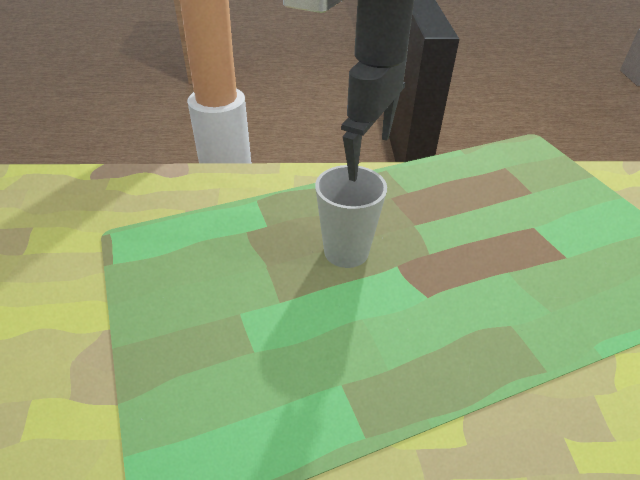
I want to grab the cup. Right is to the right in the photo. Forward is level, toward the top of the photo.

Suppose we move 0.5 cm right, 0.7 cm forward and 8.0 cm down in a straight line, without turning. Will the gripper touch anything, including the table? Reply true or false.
true
